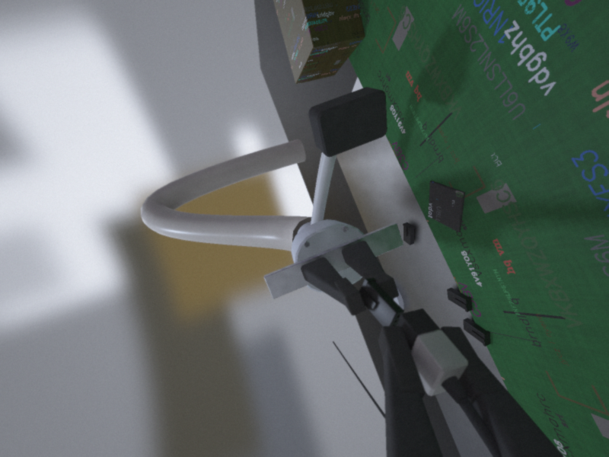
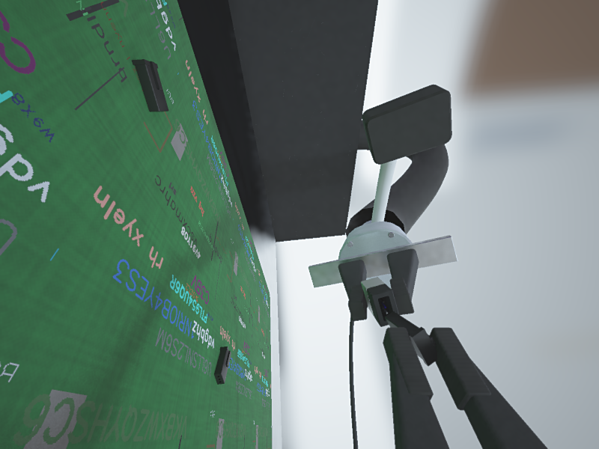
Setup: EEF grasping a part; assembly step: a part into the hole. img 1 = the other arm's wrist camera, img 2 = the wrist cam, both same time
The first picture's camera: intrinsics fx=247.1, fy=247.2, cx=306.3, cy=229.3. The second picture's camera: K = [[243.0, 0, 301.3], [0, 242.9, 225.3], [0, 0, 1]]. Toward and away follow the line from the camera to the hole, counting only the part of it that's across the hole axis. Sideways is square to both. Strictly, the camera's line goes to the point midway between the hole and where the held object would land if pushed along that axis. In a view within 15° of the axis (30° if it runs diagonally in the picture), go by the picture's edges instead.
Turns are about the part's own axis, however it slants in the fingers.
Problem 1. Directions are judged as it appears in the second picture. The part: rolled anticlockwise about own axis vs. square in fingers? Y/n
yes
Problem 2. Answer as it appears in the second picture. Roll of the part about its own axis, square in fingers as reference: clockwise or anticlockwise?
anticlockwise
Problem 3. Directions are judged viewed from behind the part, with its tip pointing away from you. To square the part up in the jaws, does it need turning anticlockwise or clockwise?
clockwise
